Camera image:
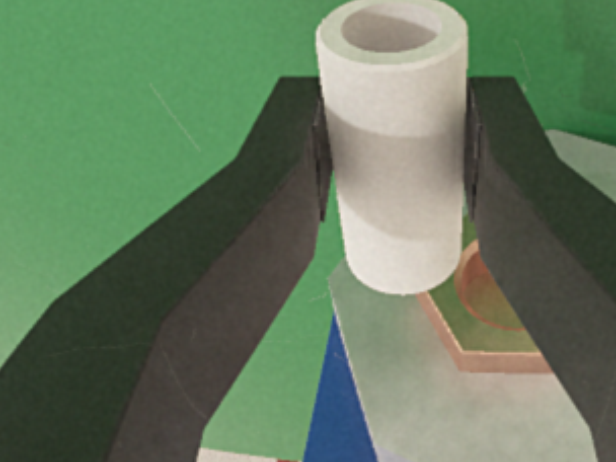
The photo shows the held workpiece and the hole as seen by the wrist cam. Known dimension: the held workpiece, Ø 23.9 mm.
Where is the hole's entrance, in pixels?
(516, 277)
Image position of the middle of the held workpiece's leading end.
(403, 248)
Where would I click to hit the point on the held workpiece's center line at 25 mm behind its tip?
(398, 161)
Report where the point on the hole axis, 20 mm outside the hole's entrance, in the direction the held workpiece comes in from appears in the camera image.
(524, 230)
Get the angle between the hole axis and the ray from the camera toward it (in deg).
35°
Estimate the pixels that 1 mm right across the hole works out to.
3.8
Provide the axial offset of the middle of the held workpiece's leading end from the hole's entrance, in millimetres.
32.7 mm
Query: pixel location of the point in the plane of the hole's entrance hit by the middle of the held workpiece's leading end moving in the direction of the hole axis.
(407, 325)
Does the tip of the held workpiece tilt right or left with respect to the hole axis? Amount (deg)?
Right, 1°
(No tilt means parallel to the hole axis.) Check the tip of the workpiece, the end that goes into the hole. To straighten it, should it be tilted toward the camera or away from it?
Away from it
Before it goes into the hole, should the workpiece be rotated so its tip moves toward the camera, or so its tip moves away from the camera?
It should be rotated so its tip moves away from the camera.
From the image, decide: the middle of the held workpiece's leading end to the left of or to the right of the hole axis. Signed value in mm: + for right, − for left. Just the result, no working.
-26.8
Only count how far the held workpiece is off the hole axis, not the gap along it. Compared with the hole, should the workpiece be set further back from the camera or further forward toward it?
Further back
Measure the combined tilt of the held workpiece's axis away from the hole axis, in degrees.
3°
